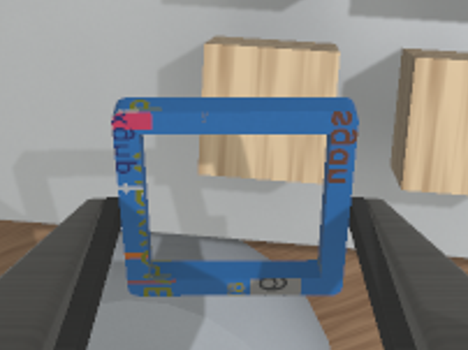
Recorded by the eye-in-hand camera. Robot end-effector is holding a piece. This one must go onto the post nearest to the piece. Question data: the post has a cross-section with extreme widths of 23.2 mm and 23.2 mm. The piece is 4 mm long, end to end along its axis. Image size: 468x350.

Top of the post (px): (267, 114)
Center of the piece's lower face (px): (235, 193)
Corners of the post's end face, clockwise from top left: (204, 43), (340, 52), (328, 184), (197, 174)
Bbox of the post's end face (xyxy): [197, 43, 340, 184]
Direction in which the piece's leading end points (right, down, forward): [-0.01, -0.55, 0.84]
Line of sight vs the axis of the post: 10°
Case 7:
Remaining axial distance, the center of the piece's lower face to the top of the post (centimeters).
Hard to tell from nearly end-on: roughly 1.30 to 2.70 cm. A look from the side would help.
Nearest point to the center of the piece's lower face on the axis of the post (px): (260, 142)
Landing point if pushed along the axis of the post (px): (246, 157)
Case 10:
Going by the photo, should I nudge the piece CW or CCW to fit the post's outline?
Nudge it 3° CW.
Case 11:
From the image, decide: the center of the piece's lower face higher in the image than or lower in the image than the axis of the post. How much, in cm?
Lower, 0.77 cm
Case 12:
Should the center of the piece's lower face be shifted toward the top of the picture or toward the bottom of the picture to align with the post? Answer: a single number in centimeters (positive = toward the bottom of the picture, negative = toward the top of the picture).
-0.77
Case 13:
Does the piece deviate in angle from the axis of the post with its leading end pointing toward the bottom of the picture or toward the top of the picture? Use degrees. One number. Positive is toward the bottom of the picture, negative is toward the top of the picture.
-21
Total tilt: 22°
